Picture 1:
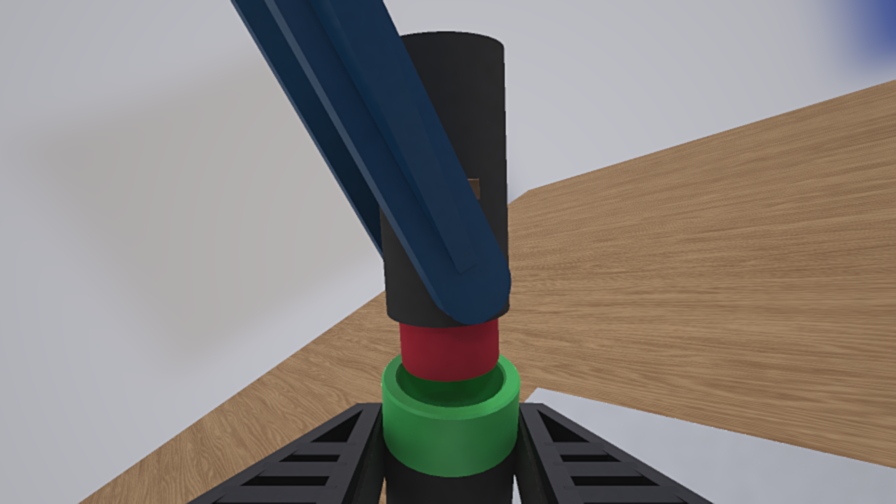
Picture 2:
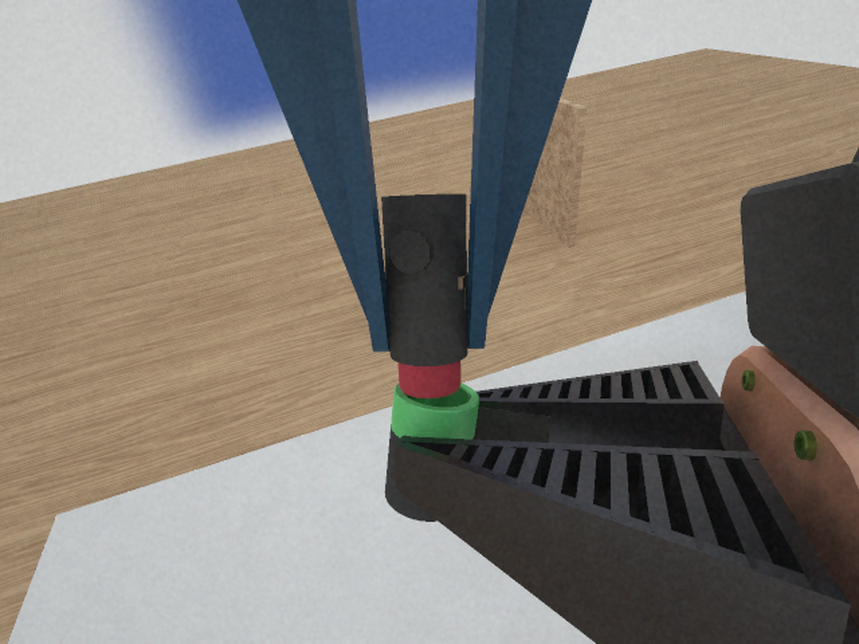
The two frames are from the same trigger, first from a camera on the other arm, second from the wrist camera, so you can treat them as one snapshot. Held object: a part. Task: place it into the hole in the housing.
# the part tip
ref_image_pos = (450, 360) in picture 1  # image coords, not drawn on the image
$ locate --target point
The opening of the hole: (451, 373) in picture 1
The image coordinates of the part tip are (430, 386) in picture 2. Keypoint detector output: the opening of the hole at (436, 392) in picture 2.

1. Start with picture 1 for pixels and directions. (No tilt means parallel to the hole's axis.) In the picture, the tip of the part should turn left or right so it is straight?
left

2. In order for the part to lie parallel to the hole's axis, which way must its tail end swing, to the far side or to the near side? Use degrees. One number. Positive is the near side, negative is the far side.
7

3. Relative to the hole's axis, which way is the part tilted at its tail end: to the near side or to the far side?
far side

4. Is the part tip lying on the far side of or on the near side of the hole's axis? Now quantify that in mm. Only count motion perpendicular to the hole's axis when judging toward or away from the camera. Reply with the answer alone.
far side, 2.0 mm

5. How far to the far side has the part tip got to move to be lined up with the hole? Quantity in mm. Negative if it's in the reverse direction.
-2.0
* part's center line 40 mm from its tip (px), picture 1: (439, 114)
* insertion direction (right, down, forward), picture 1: [-0.01, 0.96, 0.29]
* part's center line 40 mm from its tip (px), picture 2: (424, 233)
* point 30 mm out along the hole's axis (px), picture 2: (449, 280)
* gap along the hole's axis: 1.2 mm
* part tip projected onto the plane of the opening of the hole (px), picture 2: (429, 390)
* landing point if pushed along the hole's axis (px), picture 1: (450, 366)
